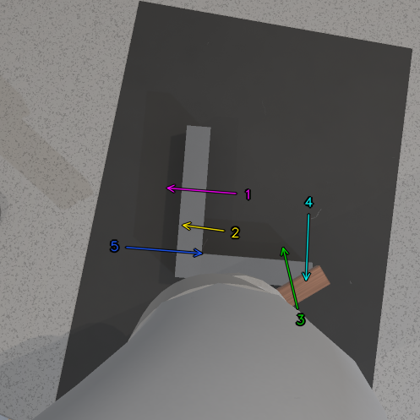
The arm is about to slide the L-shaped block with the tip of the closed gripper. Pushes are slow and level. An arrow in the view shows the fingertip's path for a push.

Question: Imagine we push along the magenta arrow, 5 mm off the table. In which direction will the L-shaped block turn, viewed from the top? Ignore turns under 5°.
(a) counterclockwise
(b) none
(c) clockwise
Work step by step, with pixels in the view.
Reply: The push goes from (235, 193) to (167, 188).
In the view, it goes mostly left.
The center of mass is at (218, 230).
The push's line passes above the center of mass.
Pushing left, above the center of mass, turns it counterclockwise.
Answer: a
